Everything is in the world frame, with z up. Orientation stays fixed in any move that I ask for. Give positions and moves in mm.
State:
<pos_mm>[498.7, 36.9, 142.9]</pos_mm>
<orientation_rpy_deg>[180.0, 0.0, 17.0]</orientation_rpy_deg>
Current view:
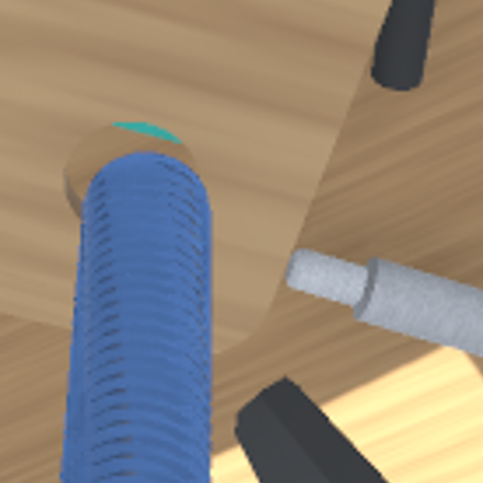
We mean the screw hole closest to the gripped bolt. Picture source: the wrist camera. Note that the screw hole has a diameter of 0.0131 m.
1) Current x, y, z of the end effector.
[498.7, 36.9, 142.9]
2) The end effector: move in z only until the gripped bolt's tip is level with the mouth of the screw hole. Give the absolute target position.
[498.7, 36.9, 133.4]
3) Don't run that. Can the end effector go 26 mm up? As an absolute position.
[498.7, 36.9, 168.9]
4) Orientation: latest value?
[180.0, 0.0, 17.0]
